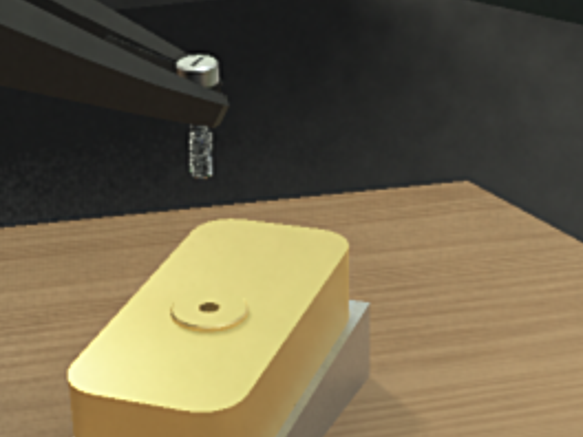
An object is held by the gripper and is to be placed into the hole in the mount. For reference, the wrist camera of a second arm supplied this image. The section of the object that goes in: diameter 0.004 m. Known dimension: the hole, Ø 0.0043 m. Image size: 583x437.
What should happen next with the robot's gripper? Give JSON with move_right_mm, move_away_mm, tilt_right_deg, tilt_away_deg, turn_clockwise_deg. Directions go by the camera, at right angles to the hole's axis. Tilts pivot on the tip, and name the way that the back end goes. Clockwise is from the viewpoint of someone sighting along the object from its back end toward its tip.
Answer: {"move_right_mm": 0.0, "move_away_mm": 0.0, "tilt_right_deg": 0, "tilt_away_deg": 0, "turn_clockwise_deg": 0}
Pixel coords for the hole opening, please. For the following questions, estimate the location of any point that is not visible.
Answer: (209, 307)
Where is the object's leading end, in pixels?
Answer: (202, 174)
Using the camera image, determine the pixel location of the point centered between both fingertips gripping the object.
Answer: (220, 100)
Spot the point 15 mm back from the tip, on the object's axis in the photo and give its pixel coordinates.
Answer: (198, 99)
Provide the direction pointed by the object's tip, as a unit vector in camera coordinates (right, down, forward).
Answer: [0.07, 0.91, 0.40]
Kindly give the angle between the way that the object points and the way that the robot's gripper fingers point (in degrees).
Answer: 63 deg
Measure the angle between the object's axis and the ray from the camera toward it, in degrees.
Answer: 67 deg
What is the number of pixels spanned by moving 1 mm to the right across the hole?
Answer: 5.1
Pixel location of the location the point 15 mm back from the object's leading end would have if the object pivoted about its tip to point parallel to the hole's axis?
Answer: (198, 99)
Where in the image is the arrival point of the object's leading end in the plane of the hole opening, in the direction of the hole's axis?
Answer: (209, 307)
